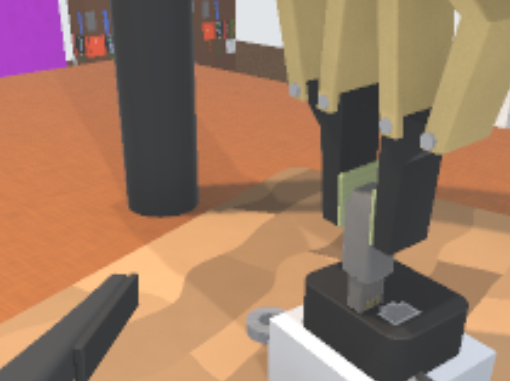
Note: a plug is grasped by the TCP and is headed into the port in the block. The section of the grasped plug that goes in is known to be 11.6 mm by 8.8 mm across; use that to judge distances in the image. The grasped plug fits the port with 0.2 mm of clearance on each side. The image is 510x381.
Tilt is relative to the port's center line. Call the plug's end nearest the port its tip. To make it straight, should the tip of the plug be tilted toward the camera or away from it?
The tip should be tilted 5.0° toward the camera.
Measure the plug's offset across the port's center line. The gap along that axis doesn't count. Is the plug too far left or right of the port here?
left
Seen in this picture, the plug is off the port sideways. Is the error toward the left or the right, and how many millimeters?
Toward the left, 12.8 mm
